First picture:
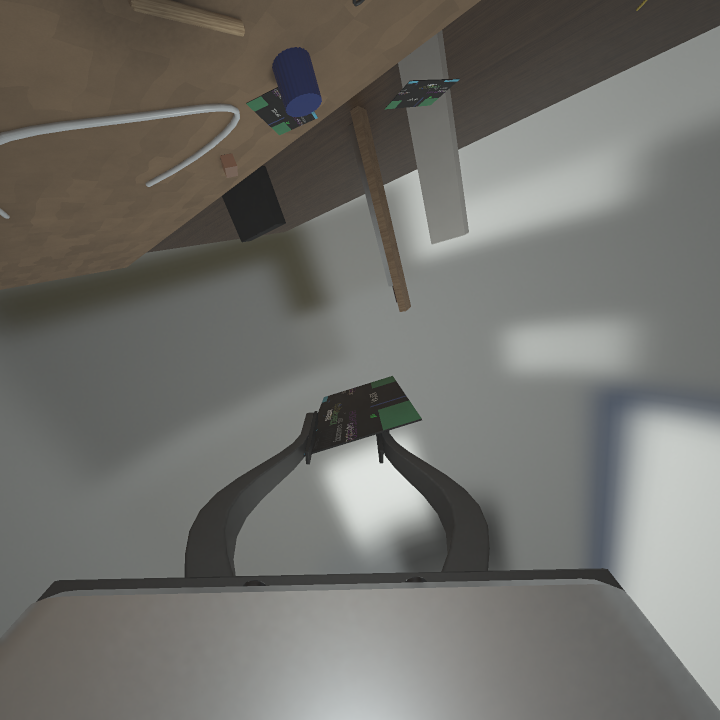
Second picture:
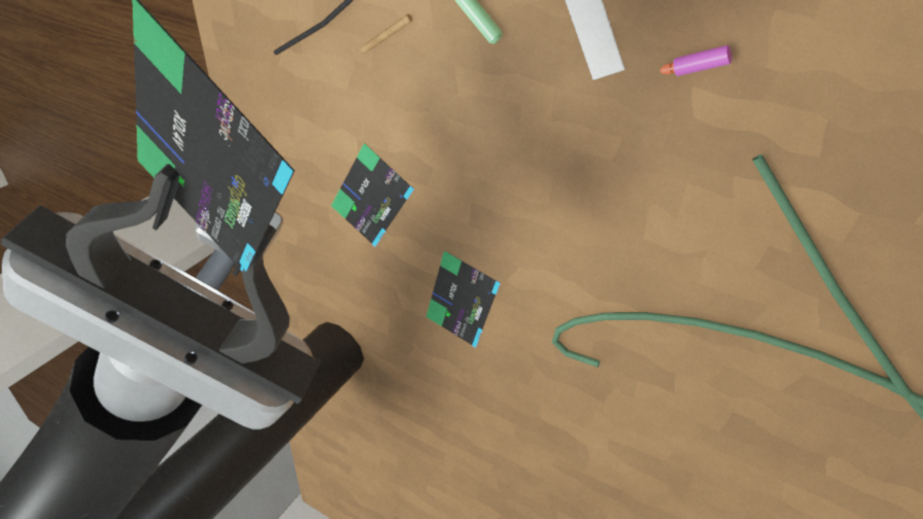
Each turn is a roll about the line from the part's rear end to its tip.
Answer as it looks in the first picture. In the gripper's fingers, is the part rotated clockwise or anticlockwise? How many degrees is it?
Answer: anticlockwise, 17°
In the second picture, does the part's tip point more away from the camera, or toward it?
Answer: toward
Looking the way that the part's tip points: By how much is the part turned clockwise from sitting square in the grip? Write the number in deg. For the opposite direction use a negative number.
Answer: -17
